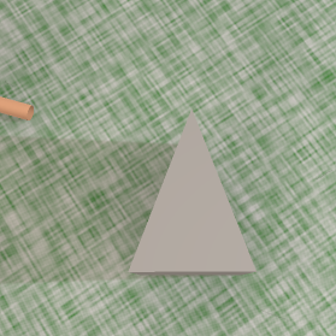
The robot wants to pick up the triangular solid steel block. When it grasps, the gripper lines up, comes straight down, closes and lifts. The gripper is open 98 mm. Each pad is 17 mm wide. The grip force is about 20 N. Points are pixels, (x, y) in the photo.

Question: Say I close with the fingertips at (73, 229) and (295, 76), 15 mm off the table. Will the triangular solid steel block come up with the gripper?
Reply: Yes.
